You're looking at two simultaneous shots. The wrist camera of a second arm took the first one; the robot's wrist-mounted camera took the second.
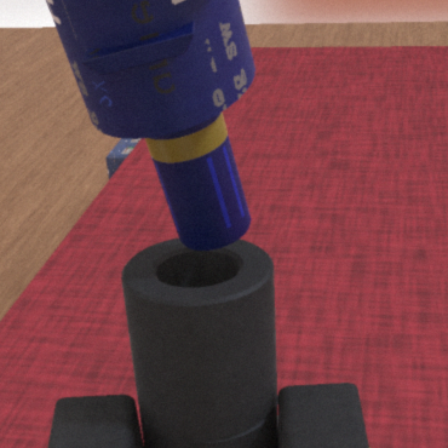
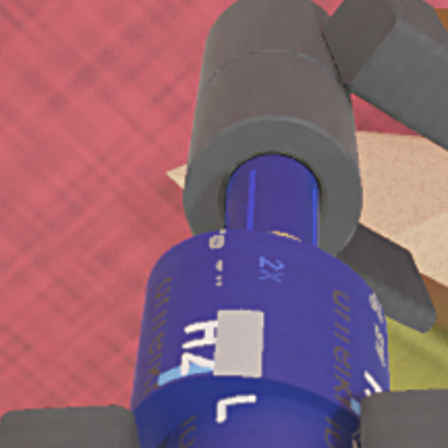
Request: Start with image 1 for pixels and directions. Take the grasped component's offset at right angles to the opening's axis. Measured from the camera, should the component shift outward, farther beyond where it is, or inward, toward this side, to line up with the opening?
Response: Inward
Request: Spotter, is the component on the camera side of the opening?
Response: No
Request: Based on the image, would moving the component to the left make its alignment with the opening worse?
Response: No
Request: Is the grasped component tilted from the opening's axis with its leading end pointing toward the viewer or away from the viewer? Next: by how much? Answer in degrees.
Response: Away, 6.4°
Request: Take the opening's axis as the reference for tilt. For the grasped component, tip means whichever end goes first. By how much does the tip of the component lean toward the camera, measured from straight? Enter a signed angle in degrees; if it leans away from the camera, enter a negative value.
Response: -6.4°
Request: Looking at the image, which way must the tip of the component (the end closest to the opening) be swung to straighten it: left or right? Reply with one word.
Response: left
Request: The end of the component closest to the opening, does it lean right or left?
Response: It leans right.
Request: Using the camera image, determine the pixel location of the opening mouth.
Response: [197, 265]
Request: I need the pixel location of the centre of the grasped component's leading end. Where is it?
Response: [215, 230]
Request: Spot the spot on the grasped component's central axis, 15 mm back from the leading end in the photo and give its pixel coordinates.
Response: [181, 117]
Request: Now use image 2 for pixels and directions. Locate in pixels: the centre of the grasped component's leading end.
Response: [272, 190]
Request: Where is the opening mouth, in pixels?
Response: [272, 201]
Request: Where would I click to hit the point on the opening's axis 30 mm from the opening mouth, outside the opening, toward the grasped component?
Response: [270, 353]
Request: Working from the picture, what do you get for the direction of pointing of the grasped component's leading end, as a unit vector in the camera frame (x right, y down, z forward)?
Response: [0.03, -0.65, 0.76]
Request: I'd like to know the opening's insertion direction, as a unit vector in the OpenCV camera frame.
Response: [0.01, -0.46, 0.89]
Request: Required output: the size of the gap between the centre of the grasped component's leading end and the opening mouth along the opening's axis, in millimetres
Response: 4 mm
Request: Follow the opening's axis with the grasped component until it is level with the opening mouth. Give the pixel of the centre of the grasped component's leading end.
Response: [273, 174]
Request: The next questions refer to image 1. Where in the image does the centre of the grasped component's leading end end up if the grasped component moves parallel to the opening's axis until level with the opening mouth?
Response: [217, 258]
